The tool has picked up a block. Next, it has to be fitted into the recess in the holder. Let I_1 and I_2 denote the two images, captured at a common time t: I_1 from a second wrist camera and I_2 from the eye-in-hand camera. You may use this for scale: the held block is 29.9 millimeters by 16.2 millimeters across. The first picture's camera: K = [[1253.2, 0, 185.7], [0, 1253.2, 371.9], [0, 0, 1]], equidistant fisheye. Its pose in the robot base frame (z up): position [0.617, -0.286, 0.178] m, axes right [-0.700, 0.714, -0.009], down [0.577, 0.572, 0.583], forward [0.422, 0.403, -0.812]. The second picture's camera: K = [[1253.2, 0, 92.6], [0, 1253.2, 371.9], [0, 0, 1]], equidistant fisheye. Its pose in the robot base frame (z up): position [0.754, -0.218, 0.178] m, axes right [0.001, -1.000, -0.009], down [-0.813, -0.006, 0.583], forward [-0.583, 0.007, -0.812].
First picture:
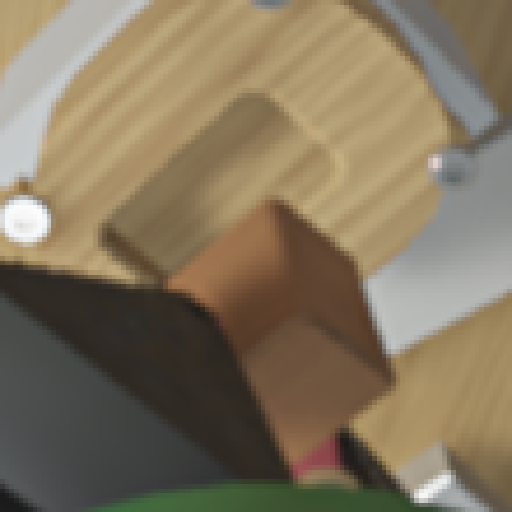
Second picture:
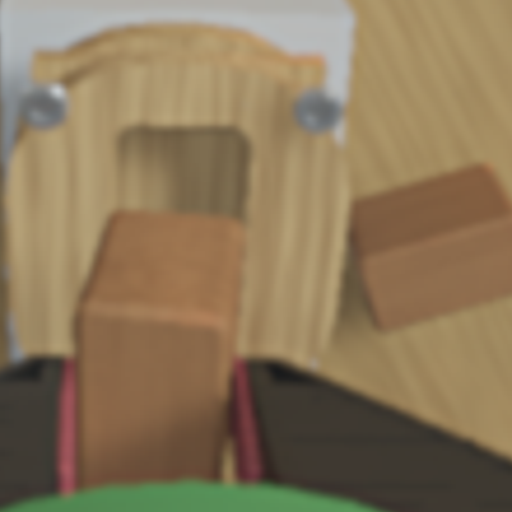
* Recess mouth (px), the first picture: (219, 204)
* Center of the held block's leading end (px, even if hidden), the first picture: (227, 302)
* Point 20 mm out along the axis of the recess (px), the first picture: (222, 282)
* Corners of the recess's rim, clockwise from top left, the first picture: (95, 236), (258, 87), (348, 172), (185, 310)
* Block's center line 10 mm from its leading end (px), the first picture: (238, 357)
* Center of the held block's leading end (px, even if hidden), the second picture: (172, 318)
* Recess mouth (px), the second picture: (176, 235)
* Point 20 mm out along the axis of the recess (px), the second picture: (184, 315)
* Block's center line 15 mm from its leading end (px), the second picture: (156, 391)
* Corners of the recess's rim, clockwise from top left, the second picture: (114, 131), (246, 133), (232, 330), (112, 329)
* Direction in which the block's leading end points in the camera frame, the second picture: [0.17, -0.57, 0.80]
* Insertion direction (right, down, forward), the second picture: [0.01, -0.58, 0.81]
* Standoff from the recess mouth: 22 mm
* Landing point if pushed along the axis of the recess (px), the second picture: (165, 230)
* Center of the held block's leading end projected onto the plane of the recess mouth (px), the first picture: (224, 215)
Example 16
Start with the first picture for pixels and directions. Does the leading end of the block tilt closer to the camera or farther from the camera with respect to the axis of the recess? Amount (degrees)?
7 deg closer
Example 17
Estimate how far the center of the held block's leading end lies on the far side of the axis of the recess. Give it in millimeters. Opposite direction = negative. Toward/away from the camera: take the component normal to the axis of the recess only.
2
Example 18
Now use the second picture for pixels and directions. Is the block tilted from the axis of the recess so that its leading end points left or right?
Right
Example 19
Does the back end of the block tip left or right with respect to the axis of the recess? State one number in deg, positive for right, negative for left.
-9
